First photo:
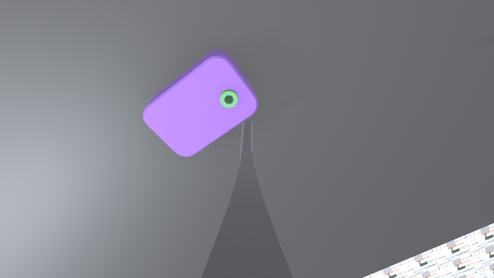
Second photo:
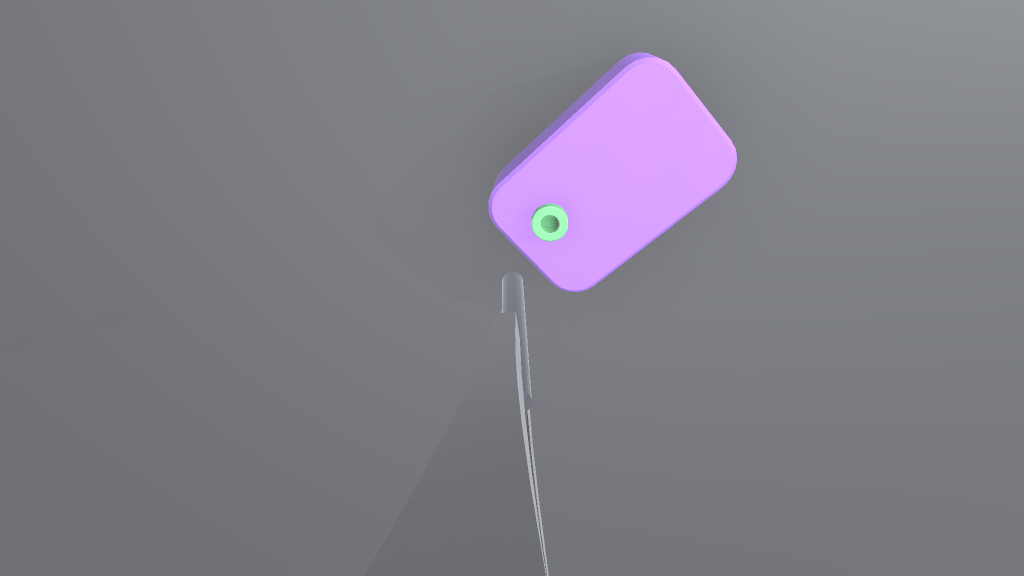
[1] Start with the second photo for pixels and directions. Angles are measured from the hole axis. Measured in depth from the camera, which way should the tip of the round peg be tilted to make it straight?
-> Toward the camera
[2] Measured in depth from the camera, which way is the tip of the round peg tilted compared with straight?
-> Away from the camera
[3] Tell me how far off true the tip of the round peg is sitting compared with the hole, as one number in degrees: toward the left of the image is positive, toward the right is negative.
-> 5°
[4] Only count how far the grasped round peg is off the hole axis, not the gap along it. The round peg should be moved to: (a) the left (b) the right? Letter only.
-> b
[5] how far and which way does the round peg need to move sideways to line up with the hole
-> 9 mm right
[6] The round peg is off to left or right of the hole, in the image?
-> Left
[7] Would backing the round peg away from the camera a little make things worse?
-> Yes
